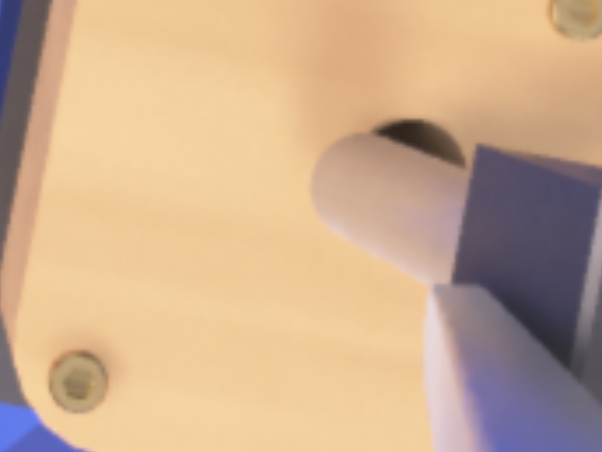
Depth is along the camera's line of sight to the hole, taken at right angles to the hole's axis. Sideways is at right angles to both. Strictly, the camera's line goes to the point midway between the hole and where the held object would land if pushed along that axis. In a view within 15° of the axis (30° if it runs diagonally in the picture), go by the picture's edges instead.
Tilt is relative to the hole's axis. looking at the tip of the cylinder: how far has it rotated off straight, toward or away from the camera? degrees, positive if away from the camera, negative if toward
-7°
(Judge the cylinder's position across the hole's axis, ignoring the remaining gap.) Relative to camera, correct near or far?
Far
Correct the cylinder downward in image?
No
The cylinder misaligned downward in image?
Yes
